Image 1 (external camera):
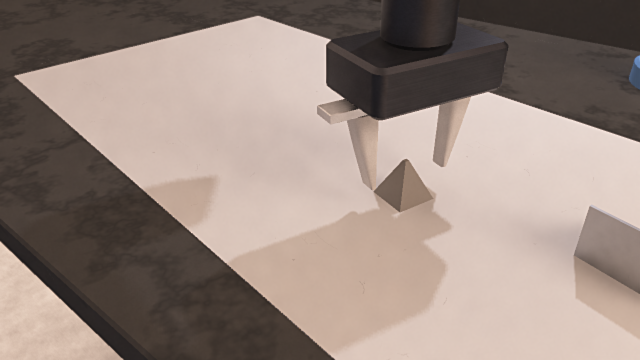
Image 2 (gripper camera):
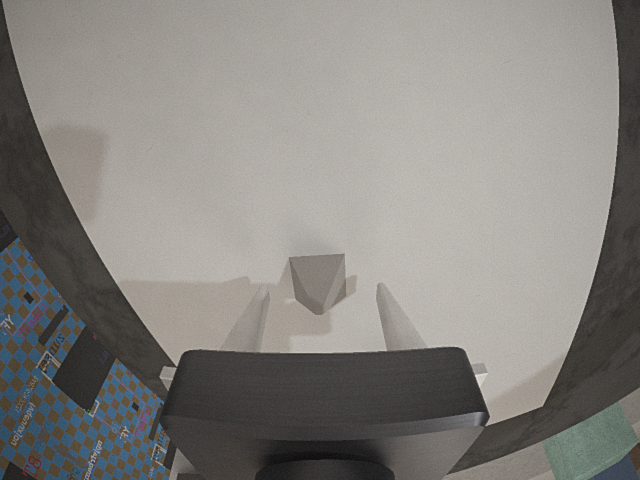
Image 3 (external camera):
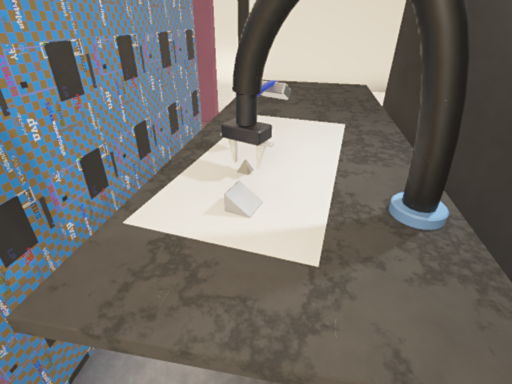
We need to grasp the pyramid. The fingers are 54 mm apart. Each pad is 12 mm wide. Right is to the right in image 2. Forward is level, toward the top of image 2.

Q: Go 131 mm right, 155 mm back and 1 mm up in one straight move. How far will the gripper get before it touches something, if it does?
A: About 122 mm
